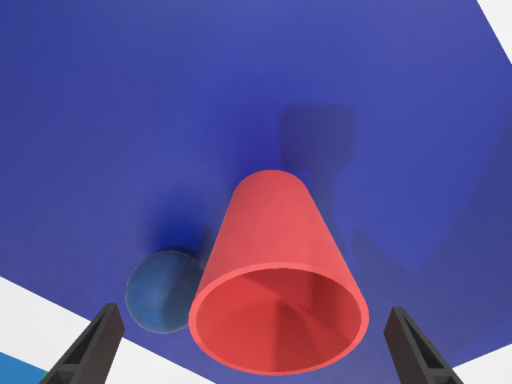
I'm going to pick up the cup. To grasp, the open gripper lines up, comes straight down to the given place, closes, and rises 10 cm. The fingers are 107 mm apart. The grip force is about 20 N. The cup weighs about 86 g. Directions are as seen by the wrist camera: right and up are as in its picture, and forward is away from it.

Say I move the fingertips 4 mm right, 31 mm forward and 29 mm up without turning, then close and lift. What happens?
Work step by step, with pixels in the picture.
Open fingertips: (156, 234) and (370, 236)
Their height above the table: 81 mm
Way in: clear.
The fingers overlap it by 26 mm from their tips.
They meet a corner or a slope.
That's too steep for friction to hold.
Answer: It slips out as the fingers close.

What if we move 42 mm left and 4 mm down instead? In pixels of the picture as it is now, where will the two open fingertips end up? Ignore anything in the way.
(16, 327) and (283, 330)

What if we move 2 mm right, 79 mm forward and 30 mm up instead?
(175, 223) and (339, 225)

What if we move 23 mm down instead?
(120, 373) and (387, 376)

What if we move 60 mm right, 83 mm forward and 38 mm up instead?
(265, 209) and (426, 211)

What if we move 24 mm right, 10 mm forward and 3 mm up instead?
(185, 300) and (432, 303)

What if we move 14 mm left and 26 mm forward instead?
(115, 295) and (336, 298)

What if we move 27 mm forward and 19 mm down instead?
(144, 333) and (364, 336)
